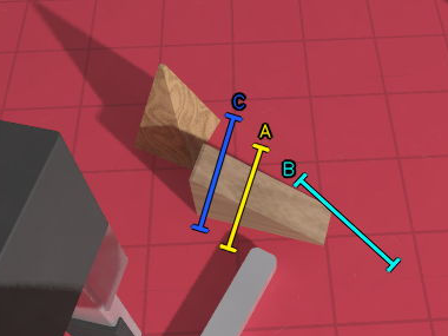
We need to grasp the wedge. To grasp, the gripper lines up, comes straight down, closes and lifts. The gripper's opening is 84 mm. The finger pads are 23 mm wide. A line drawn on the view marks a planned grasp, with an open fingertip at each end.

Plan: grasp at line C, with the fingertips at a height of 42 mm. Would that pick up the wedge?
Yes
